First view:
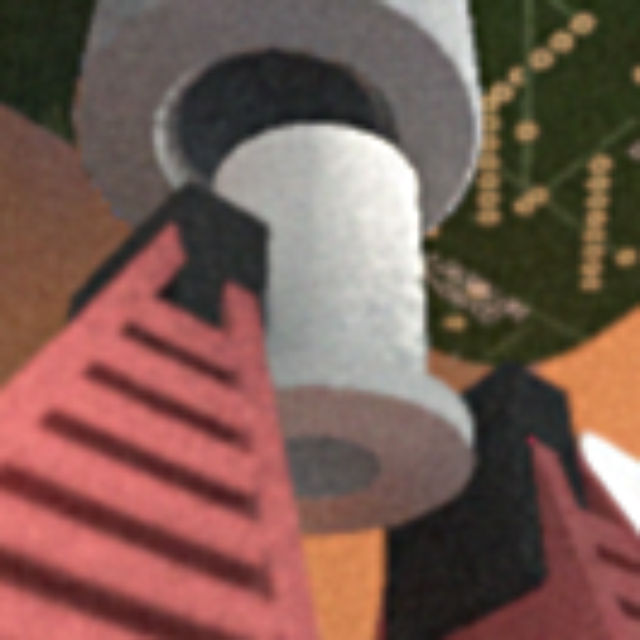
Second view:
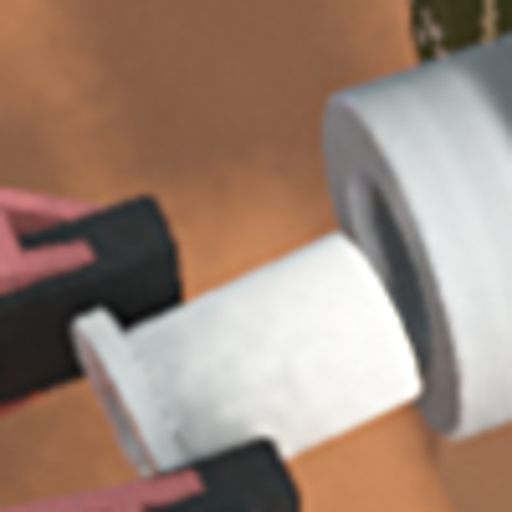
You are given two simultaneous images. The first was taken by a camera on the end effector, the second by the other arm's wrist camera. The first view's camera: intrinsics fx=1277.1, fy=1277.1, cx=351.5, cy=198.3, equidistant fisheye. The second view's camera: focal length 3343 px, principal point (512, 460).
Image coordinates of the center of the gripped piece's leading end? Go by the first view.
(315, 194)
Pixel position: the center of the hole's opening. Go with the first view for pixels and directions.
(276, 143)
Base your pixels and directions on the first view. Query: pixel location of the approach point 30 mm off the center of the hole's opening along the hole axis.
(257, 563)
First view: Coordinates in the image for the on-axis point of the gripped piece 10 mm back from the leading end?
(314, 327)
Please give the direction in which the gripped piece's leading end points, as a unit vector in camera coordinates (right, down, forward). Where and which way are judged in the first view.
[-0.01, -0.76, 0.65]
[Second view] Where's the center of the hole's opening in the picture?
(390, 269)
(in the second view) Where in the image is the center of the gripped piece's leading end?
(374, 314)
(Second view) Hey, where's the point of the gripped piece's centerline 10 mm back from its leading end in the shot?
(247, 376)
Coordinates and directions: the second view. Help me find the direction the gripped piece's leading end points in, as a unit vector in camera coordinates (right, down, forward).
[0.88, -0.44, 0.20]
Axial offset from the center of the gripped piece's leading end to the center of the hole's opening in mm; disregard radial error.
3 mm
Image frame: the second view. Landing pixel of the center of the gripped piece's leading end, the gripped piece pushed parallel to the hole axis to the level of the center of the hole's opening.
(408, 302)
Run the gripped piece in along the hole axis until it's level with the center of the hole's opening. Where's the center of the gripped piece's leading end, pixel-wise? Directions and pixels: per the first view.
(315, 167)
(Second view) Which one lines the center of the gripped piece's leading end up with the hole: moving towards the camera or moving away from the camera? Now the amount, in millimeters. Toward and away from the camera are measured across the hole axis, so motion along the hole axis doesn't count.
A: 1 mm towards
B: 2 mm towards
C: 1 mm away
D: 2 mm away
D
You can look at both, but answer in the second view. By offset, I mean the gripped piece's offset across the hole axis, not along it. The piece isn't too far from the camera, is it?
No, it isn't.
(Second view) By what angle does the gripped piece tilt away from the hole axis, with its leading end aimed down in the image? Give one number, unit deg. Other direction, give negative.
-6
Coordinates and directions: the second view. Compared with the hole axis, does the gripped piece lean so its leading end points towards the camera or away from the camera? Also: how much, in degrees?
2° towards
